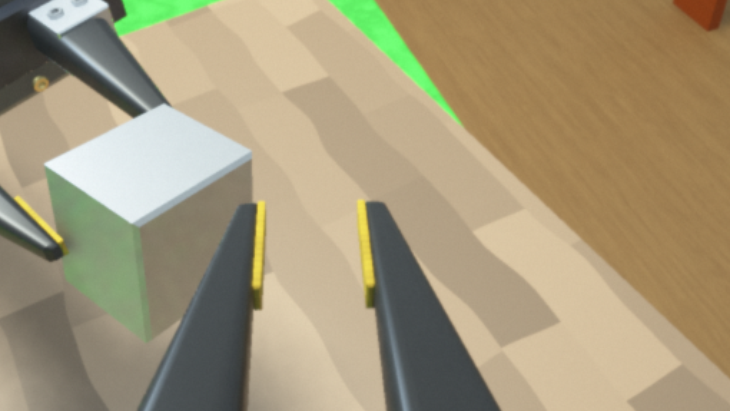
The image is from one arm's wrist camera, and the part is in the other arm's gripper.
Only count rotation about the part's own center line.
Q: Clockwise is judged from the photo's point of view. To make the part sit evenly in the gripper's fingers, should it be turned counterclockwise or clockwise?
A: Counterclockwise
